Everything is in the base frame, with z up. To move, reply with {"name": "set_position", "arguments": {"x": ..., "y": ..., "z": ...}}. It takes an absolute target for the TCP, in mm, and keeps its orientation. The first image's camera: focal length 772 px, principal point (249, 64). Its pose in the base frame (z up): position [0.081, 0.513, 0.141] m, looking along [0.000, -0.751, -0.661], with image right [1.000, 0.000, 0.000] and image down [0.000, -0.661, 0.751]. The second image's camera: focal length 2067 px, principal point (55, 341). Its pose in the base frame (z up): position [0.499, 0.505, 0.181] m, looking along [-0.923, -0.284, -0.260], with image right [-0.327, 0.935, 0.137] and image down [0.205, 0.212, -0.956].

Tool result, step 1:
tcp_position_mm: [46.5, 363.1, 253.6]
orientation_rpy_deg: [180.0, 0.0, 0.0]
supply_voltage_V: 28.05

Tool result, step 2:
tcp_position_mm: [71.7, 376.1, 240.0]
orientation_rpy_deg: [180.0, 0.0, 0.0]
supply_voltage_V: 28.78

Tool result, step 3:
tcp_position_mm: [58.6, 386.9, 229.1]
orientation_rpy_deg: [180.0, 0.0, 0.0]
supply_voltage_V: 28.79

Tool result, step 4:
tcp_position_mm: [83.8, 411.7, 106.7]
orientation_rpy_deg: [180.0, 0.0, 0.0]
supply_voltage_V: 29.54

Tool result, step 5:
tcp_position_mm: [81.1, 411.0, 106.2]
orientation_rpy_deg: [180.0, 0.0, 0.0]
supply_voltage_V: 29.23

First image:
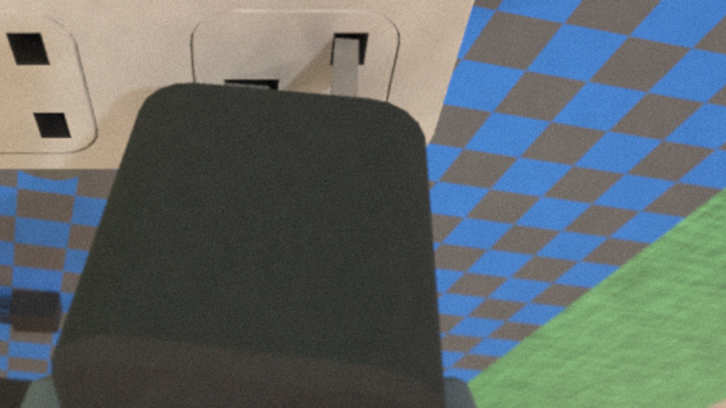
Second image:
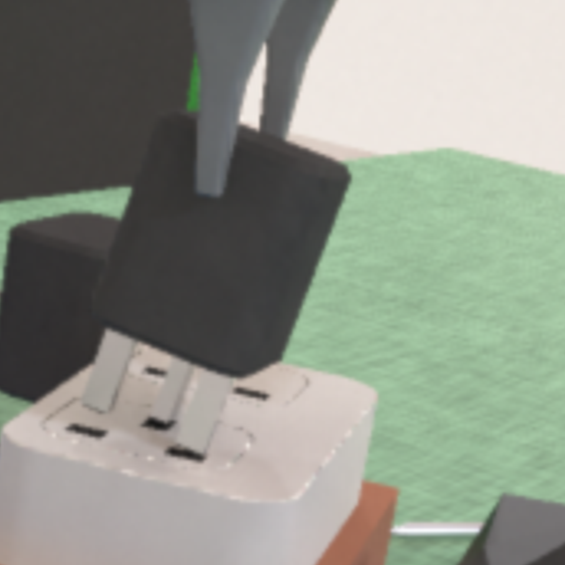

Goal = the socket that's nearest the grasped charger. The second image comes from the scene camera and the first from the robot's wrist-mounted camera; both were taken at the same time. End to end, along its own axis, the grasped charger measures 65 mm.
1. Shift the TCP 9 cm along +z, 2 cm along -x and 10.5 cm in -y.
{"name": "set_position", "arguments": {"x": 61.1, "y": 306.0, "z": 196.2}}
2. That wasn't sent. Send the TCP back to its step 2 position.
{"name": "set_position", "arguments": {"x": 71.7, "y": 376.1, "z": 240.0}}
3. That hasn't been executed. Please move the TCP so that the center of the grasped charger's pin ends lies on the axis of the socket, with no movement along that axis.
{"name": "set_position", "arguments": {"x": 81.9, "y": 410.4, "z": 106.2}}
